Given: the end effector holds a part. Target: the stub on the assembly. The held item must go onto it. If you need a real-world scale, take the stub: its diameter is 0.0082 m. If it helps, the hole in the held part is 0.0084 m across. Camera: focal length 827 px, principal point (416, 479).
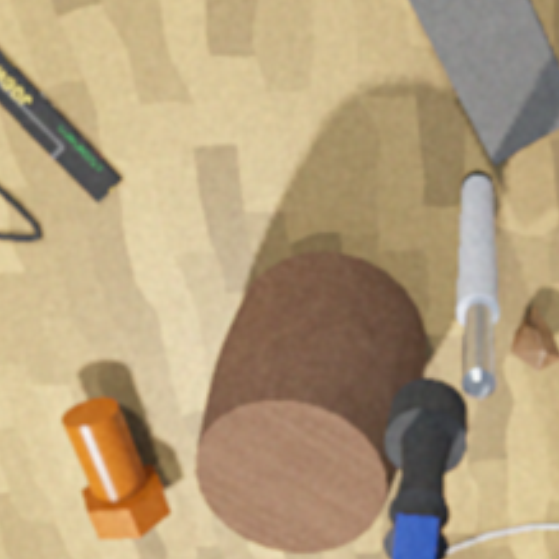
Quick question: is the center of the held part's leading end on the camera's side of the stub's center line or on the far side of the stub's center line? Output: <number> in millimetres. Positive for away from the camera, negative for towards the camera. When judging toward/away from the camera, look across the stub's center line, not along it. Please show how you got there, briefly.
Leading end at (429, 411), stub at (478, 388)
Gap along the axis ≈ 2.7 mm
Pushed straight on, it lands at (429, 405)
Its miss has a component of 18.9 px away from the camera
Scale that way ≈ 3.66 px/mm
Offset = 18.9 / 3.66 = 5.2 mm
Final answer: +5.2
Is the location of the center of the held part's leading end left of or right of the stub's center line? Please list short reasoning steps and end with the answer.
Leading end at (429, 411), stub at (478, 388)
Gap along the axis ≈ 2.7 mm
Pushed straight on, it lands at (429, 405)
Its miss has a component of 48.3 px left
Scale that way ≈ 4.28 px/mm
Offset = 48.3 / 4.28 = 11.3 mm
Final answer: left
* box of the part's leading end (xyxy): [390, 377, 468, 444]
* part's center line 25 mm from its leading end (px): (423, 472)
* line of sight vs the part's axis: 31 deg
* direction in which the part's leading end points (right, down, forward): [0.06, -0.57, 0.82]
